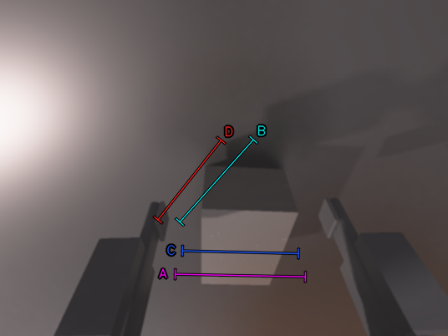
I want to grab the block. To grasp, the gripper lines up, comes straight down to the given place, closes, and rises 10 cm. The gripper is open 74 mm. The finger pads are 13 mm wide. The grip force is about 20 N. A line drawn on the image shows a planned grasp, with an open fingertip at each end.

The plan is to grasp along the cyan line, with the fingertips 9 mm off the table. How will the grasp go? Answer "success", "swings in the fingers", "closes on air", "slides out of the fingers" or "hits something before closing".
slides out of the fingers
